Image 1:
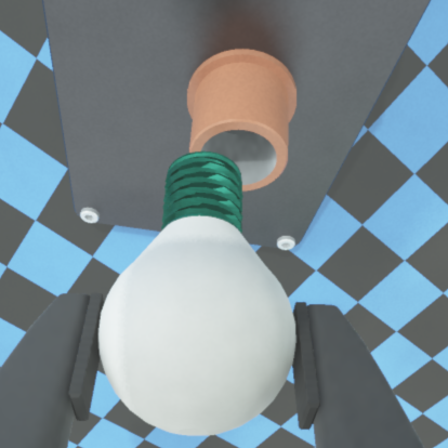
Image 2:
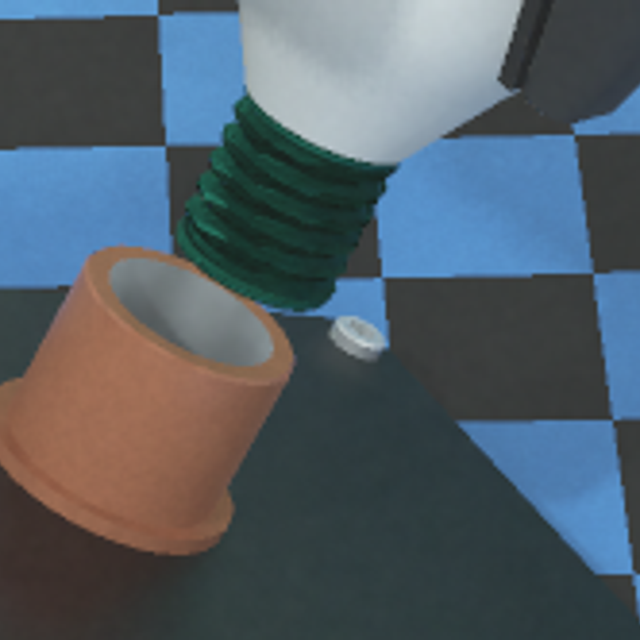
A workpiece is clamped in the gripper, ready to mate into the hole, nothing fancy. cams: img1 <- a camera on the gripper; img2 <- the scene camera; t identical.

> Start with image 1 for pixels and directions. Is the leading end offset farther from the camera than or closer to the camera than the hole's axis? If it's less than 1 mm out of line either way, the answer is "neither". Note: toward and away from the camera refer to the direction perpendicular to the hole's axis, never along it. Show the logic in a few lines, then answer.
Image 1: leading end at x=204, y=177, hole at x=238, y=159
Image 2: leading end at x=250, y=267, hole at x=191, y=311
Let g be the gap along the axis, d the offset away from image 1's camera, and s the offset to the right in image 1
s ≈ -7.3 mm
In image 1 it looks 4.0 mm out along the axis: 0.73 g + 0.68 d + 0.03 s = 4.0
In image 2 it looks 2.9 mm across the axis (right is positive): 0.59 d - 0.81 s = 2.9
Solving: g = 10.5 mm, d = -5.1 mm
Final answer: closer
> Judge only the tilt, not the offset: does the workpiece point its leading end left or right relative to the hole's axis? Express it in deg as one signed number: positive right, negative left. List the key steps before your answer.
Leading end at x=204, y=177
50 mm back along its center line: x=194, y=396
If it were straight, that would be at x=184, y=396
The difference has a component of 10.8 px right
At about 5.6 px/mm, that's 10.8 / 5.6 = 1.9 mm
Its rear end leans asin(1.9 / 50) = 2° that way, so its leading end points left
Final answer: -2
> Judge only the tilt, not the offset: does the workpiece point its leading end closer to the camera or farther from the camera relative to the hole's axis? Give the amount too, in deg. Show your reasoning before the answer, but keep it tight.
If it were straight, the workpiece would be seen about 49° from end-on
It's seen about 48° from end-on
Its rear end leans 49 - 48 = 1° closer to the camera, so its leading end points farther from the camera
Final answer: 1 deg farther
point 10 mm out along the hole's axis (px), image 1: x=236, y=193
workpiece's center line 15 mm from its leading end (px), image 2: x=317, y=133
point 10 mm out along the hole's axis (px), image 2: x=236, y=228
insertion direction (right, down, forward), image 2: [-0.39, 0.75, 0.53]
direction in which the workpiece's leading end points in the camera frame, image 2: [-0.37, 0.77, 0.52]
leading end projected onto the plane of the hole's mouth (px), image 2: x=200, y=356
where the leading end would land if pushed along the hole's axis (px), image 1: x=207, y=140
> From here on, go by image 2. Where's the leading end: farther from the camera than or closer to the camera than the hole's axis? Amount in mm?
8.5 mm closer
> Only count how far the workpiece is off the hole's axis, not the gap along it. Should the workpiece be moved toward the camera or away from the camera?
away from the camera
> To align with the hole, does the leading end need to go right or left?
left
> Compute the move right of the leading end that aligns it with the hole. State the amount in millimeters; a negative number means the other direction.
-2.9
